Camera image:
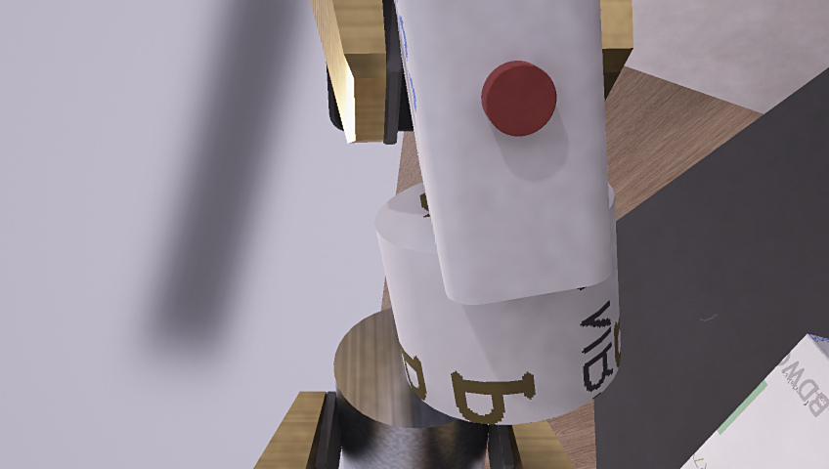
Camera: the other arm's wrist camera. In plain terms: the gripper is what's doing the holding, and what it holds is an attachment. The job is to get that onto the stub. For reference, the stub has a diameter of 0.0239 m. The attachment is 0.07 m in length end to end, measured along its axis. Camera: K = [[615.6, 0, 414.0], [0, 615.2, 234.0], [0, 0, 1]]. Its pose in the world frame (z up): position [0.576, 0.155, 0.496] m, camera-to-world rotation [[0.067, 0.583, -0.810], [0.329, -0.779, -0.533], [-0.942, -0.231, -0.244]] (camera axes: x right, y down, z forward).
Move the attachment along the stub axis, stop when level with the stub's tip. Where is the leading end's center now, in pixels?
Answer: (504, 386)
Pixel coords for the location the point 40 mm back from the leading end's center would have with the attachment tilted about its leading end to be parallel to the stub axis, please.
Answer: (550, 63)
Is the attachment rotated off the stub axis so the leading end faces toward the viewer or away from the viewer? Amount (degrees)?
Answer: Toward, 11 degrees
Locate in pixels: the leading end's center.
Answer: (509, 353)
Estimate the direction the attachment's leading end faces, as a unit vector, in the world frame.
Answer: [0.22, -0.86, -0.46]
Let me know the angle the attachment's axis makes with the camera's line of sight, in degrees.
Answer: 55 degrees
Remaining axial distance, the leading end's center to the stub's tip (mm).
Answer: 6.7 mm
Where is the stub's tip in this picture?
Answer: (415, 360)
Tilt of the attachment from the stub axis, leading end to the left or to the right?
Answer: Right
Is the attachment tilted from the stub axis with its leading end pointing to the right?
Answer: Yes
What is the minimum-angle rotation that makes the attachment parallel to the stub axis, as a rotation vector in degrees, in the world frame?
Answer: [-9, 4, -12]
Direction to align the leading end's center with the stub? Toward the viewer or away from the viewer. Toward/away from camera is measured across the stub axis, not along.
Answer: Away
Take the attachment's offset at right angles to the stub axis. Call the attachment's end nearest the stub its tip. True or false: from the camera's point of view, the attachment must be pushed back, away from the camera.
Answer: True
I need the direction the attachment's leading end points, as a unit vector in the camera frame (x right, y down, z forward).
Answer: [0.16, 0.91, 0.39]
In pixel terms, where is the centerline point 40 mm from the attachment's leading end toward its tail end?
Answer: (471, 48)
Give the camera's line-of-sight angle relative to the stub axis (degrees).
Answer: 43 degrees
